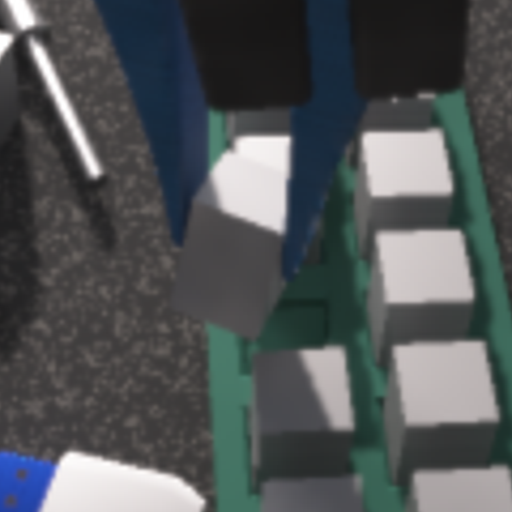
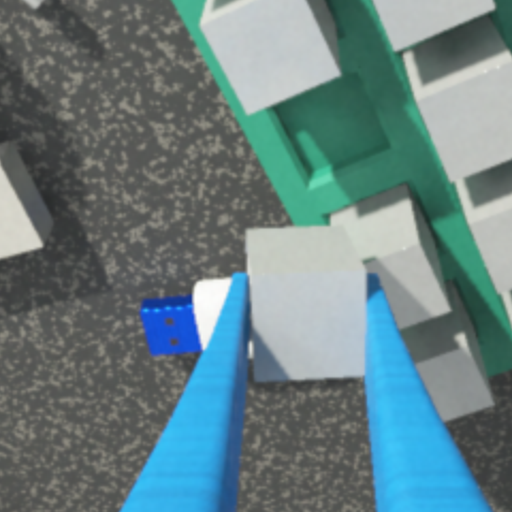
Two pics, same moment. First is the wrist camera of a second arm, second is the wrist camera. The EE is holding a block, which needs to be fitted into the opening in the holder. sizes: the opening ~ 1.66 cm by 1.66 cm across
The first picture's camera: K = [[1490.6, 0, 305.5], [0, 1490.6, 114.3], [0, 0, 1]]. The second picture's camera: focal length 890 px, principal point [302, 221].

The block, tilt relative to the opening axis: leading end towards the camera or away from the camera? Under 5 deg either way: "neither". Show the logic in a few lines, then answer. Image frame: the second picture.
Leading end at [295, 273]
20 mm back along its center line: [307, 317]
If it were straight, that would be at [295, 351]
The difference has a component of 30.0 px towards the camera
At about 5.47 px/mm, that's 30.0 / 5.47 = 5.5 mm
Its back end leans asin(5.5 / 20) = 16° that way, so its leading end points away from the camera
Answer: away

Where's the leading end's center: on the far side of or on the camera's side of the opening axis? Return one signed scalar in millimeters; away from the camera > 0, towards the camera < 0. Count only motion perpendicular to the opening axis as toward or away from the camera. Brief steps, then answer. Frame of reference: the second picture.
The second picture: leading end at [295, 273], opening at [333, 130]
The first picture: leading end at [227, 297], opening at [286, 332]
Let g be the gap along the axis, d the offset away from the second picture's camera, and s the offset to the right in the second picture
s ≈ -7.3 mm
In the second picture it looks 22.9 mm out along the axis: 0.43 g + 0.9 d + 0.05 s = 22.9
In the first picture it looks 5.3 mm out along the axis: 0.56 g - 0.8 d - 0.21 s = 5.3
Solving: g = 25.9 mm, d = 13.5 mm
Answer: 13.5

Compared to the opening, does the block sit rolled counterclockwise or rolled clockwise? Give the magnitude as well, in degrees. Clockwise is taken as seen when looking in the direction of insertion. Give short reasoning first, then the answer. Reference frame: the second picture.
Across its leading end, its midline runs from [247, 275] to [343, 271]
Matched to the opening, that would run from [252, 294] to [339, 252]
So it's rolled about 24° clockwise
Answer: 24 deg clockwise

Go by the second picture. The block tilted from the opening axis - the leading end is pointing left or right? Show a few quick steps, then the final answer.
Leading end at [295, 273]
20 mm back along its center line: [307, 317]
If it were straight, that would be at [295, 351]
The difference has a component of 13.1 px right
At about 6.92 px/mm, that's 13.1 / 6.92 = 1.9 mm
Its back end leans asin(1.9 / 20) = 5° that way, so its leading end points left
Answer: left

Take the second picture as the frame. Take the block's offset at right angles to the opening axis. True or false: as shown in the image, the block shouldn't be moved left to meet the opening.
True

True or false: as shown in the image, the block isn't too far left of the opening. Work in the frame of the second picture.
False
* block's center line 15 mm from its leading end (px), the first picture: [244, 230]
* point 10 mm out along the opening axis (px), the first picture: [288, 301]
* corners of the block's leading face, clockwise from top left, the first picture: [201, 255], [284, 287], [255, 341], [168, 307]
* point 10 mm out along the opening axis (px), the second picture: [335, 155]
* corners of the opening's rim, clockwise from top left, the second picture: [272, 110], [357, 73], [392, 150], [310, 183]
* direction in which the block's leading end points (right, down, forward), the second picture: [-0.09, -0.26, 0.96]
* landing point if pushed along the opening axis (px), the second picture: [296, 196]
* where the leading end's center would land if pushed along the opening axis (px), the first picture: [226, 378]

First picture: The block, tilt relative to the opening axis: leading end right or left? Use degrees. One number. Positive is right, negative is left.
-10

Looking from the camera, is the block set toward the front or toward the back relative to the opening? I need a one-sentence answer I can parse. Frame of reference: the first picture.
It is set toward the front.
